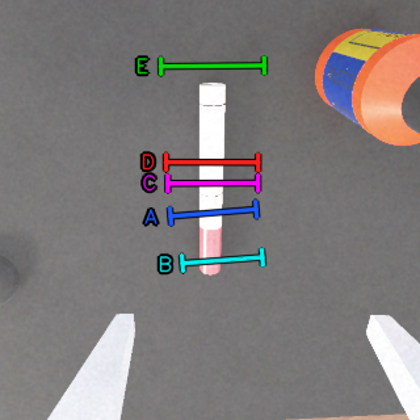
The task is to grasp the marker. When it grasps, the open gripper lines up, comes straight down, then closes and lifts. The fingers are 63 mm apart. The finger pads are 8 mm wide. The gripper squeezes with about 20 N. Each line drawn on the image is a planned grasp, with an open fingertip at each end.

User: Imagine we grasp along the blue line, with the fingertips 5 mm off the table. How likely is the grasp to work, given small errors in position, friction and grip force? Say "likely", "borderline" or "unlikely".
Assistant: likely
